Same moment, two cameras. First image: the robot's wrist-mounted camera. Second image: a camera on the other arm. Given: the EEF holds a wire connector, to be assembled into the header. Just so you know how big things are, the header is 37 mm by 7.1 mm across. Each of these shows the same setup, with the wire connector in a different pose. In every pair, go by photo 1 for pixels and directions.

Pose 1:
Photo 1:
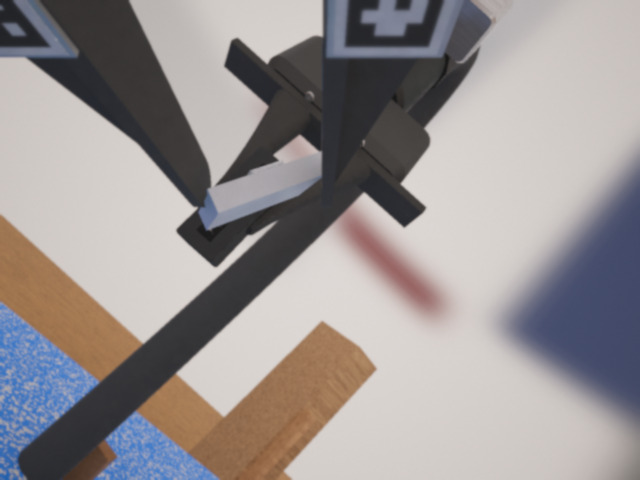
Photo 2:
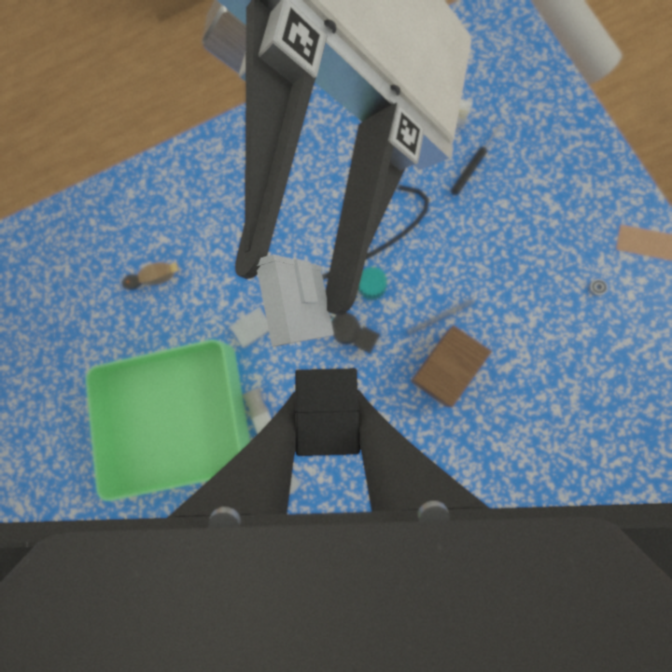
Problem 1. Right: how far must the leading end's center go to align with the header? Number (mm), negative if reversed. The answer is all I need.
-5.3

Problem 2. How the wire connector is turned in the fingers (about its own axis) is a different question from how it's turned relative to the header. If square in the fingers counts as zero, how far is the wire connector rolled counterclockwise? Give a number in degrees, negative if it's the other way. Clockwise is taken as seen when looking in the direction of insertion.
26.5

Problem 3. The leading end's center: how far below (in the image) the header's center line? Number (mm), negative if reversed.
3.8

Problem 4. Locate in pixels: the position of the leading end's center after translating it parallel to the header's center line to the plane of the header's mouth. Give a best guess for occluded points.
(251, 211)

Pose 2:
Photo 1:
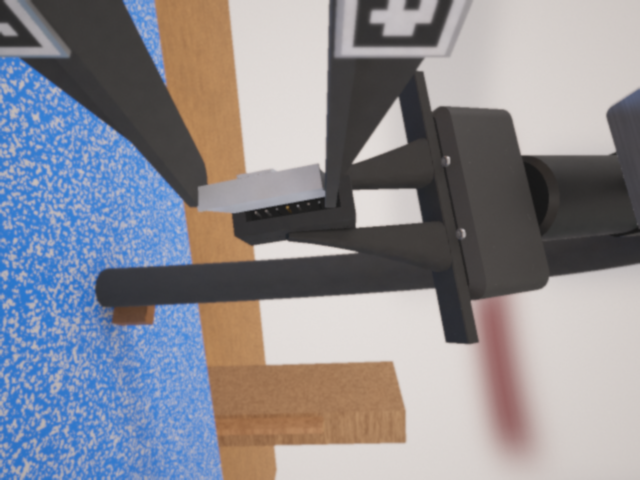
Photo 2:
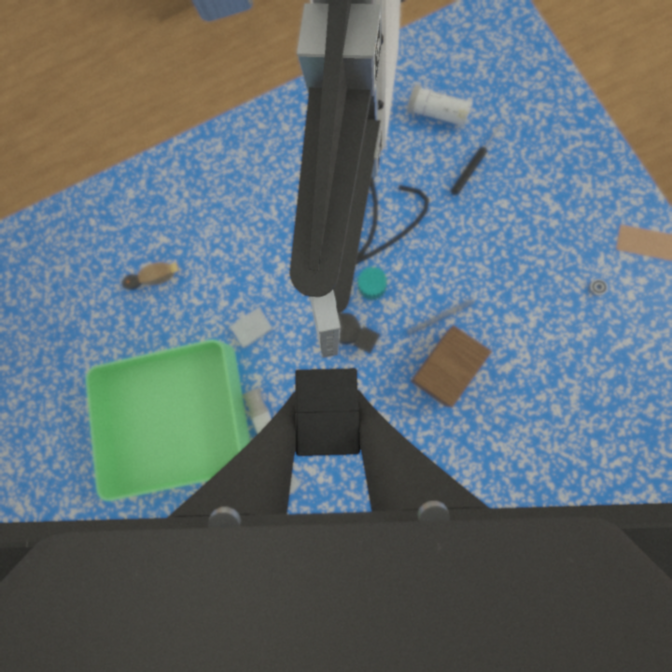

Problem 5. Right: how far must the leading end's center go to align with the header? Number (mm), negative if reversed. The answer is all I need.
2.6

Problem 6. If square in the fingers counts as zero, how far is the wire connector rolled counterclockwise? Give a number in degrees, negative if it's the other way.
9.6

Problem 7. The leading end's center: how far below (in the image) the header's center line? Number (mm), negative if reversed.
-1.3

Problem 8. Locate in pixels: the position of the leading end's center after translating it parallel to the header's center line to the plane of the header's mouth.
(285, 202)

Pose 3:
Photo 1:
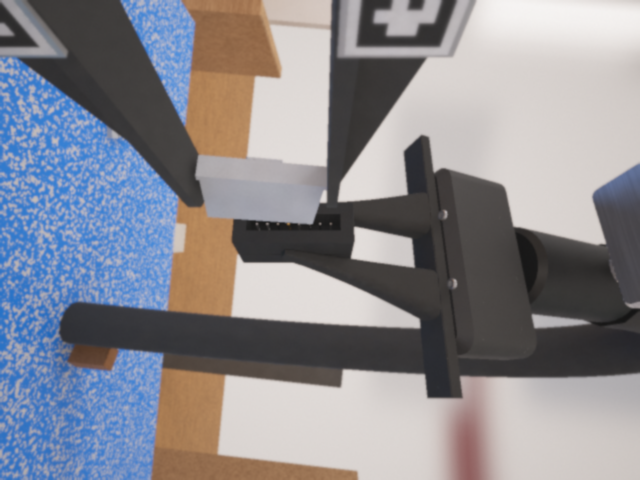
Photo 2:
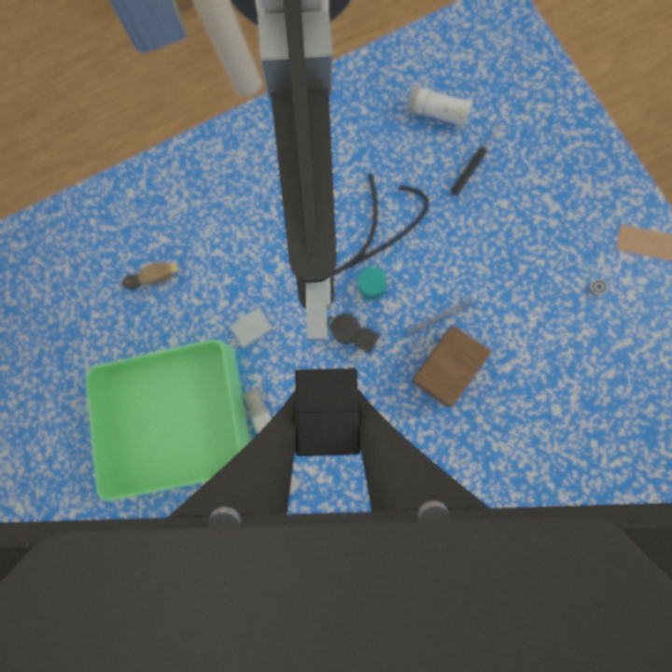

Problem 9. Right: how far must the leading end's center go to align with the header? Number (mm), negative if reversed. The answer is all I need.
10.8

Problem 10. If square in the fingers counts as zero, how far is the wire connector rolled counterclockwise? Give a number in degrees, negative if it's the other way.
0.0

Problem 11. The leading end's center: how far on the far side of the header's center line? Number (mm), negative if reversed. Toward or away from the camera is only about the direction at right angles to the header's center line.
-0.2

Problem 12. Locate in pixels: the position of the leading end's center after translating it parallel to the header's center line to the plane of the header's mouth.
(266, 228)

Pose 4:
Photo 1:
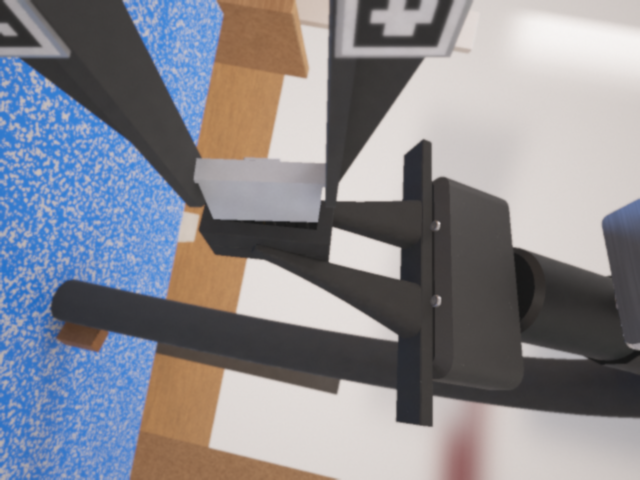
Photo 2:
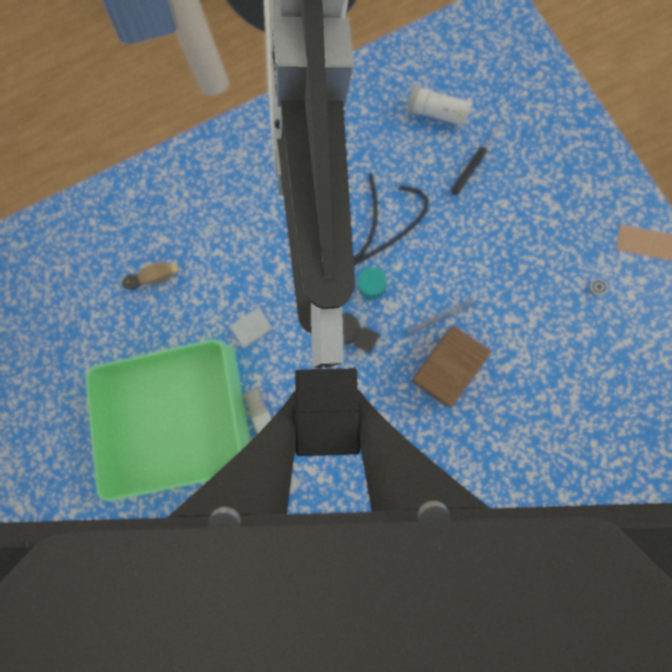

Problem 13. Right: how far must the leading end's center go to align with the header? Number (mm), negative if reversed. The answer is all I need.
-0.1

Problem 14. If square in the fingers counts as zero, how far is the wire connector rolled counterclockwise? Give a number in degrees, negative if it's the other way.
0.0

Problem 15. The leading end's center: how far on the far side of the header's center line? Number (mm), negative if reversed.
0.0

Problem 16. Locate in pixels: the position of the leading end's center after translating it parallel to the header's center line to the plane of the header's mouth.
(267, 216)

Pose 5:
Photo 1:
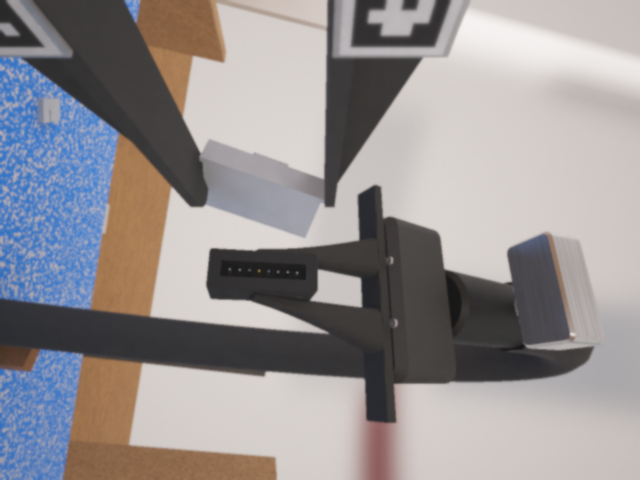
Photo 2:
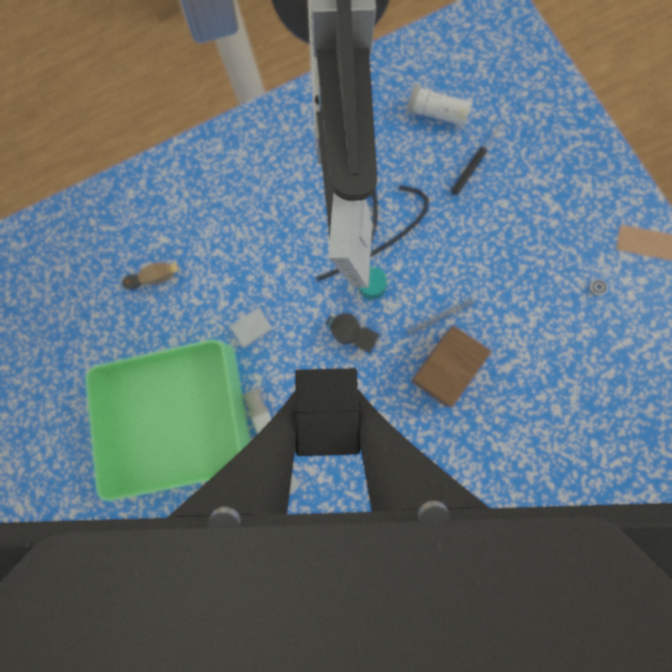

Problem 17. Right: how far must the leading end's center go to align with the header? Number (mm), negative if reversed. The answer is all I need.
5.3

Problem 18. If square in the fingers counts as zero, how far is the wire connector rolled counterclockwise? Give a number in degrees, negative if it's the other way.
-14.5

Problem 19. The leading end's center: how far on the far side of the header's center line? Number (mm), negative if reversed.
9.4

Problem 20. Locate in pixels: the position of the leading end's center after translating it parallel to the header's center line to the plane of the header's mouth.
(255, 248)

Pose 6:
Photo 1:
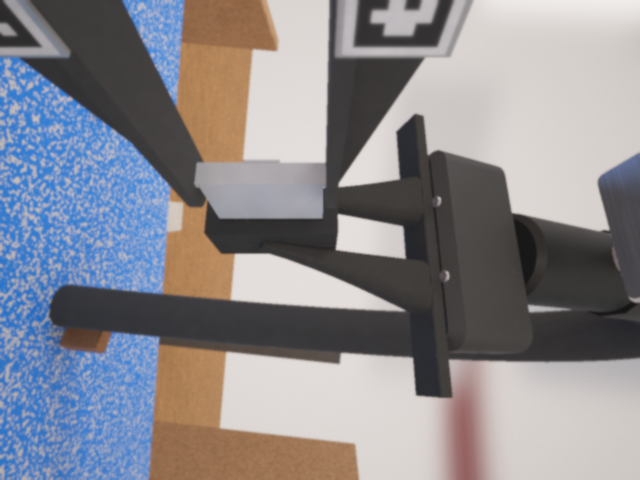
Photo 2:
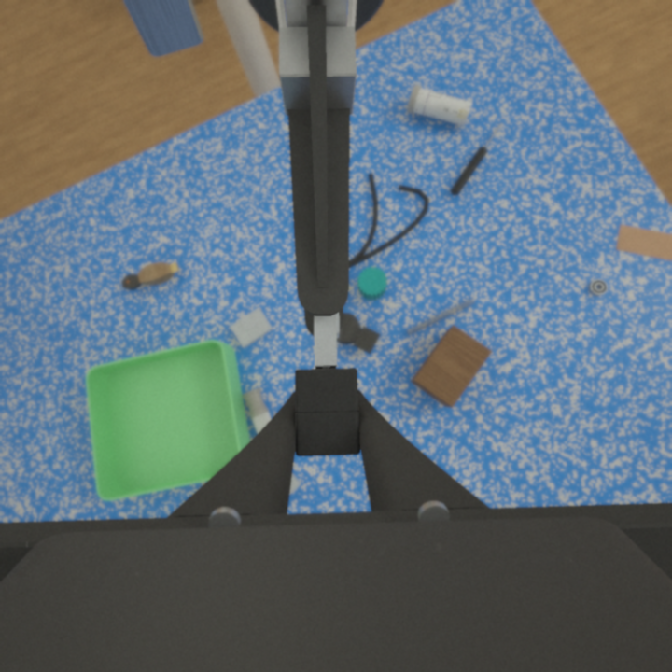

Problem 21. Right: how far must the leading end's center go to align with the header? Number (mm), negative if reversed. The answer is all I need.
0.0

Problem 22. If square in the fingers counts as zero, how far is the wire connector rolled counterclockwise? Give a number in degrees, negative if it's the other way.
0.0

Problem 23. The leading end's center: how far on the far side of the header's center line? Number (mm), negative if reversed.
0.0

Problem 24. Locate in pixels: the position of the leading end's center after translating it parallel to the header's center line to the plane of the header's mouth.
(272, 211)
